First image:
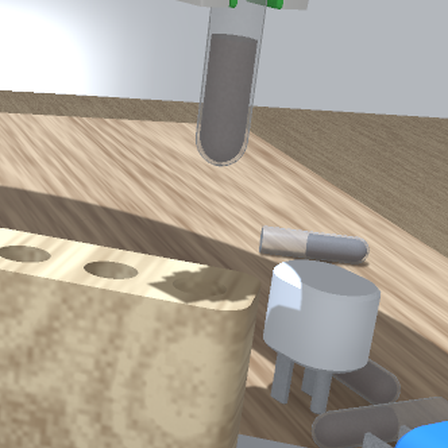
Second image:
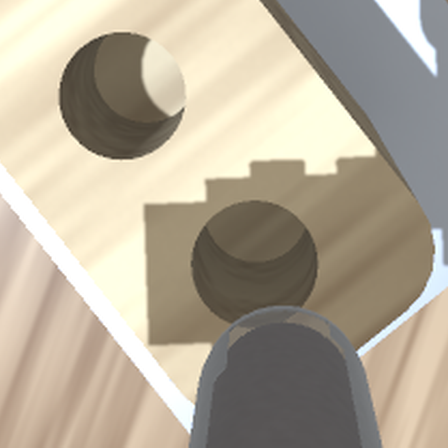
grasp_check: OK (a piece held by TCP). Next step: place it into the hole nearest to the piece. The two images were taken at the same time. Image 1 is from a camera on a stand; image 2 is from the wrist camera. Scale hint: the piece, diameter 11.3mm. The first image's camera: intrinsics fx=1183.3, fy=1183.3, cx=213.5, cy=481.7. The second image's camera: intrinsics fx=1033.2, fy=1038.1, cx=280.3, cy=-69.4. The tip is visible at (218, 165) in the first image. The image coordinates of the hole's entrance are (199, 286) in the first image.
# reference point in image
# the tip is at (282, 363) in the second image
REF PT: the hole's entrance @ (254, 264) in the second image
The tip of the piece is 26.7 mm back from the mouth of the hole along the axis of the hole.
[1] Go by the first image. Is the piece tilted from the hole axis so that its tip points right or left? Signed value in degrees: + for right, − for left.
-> 0

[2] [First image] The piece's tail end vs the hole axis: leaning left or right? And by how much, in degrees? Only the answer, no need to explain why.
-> 0°

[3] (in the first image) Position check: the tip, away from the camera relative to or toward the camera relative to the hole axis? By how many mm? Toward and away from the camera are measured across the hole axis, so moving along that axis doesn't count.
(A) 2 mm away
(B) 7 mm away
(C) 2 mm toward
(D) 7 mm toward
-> A

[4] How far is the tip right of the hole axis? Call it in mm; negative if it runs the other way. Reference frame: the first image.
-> +1

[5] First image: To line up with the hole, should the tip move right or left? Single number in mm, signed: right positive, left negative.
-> -1

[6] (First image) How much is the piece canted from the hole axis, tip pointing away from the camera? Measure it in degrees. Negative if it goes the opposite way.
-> 0
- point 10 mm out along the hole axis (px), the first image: (205, 243)
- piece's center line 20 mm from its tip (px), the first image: (230, 68)
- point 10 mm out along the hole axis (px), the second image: (253, 300)
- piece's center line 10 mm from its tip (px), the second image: (284, 429)
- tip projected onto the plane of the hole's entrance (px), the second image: (277, 250)
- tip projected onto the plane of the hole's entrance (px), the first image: (203, 283)

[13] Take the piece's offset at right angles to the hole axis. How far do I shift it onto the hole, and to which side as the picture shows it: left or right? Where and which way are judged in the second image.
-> 2 mm to the left

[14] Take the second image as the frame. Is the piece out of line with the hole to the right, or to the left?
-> right
